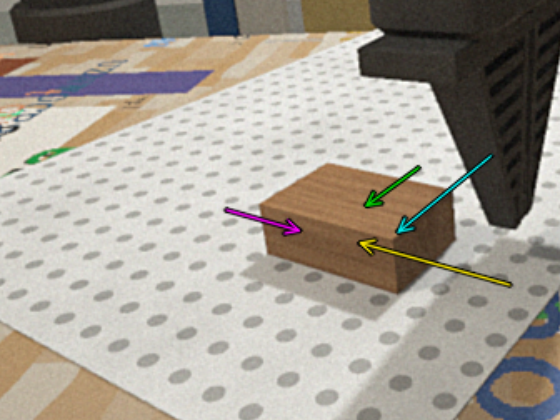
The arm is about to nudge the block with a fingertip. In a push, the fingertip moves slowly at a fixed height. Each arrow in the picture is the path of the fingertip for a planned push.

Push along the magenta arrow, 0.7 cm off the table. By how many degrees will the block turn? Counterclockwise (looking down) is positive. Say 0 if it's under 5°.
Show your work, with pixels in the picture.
The push goes from (226, 210) to (299, 230).
In the picture, it goes mostly right.
The center of mass is at (359, 222).
The push's line passes below the center of mass.
Pushing right, below the center of mass, turns it counterclockwise.
Answer: 7
